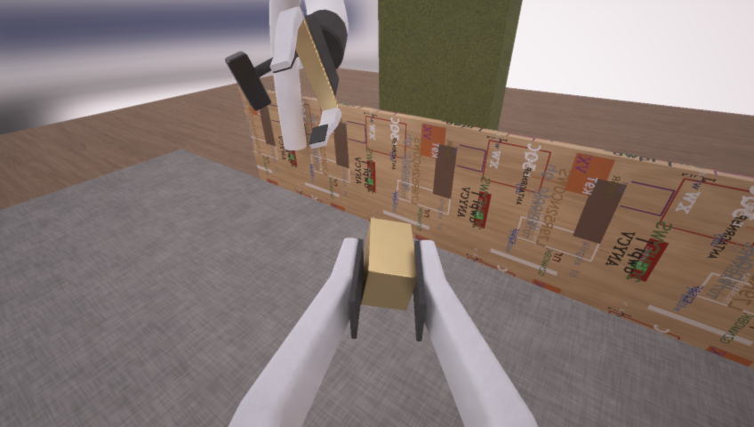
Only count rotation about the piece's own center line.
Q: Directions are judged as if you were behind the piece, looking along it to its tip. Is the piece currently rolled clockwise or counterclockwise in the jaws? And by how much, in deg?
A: clockwise, 10.5 deg
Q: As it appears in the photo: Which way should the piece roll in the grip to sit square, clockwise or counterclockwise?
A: counterclockwise
